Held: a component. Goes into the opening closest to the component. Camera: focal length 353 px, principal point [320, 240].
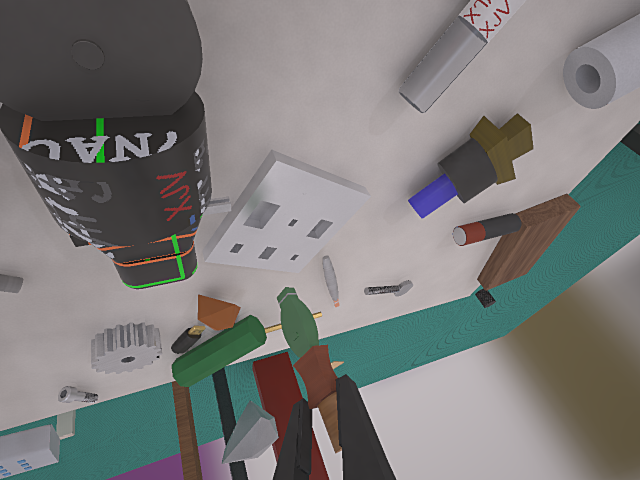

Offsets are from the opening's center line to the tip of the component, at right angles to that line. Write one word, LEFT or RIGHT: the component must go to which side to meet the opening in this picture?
LEFT
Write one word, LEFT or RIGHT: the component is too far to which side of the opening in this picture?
RIGHT
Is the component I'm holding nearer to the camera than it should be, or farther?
It's farther than it should be.
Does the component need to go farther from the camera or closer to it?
Closer to the camera, by 1.7 mm.
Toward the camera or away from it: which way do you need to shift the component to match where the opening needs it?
Toward
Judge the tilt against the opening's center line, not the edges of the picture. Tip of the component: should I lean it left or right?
Right.
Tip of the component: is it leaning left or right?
Left.
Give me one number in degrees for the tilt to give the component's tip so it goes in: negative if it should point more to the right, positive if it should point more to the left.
-2°
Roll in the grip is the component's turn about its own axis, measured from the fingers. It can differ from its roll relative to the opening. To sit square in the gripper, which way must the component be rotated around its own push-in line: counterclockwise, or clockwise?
It must be rotated clockwise, by 18 degrees.
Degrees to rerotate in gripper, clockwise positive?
+18°
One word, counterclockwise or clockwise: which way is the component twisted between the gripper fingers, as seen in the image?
counterclockwise
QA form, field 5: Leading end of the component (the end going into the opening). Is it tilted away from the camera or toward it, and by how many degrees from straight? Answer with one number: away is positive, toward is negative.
2°
